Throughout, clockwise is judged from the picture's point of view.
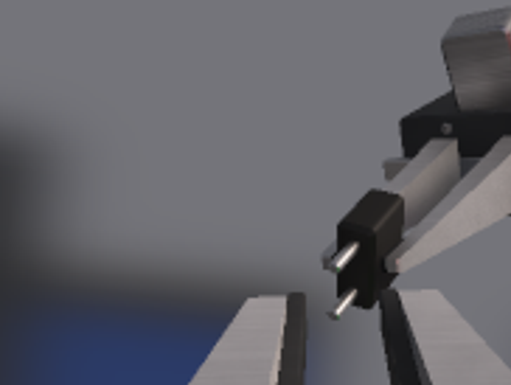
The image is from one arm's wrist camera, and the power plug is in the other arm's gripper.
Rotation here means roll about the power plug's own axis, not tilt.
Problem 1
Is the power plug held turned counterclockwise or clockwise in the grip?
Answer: Clockwise
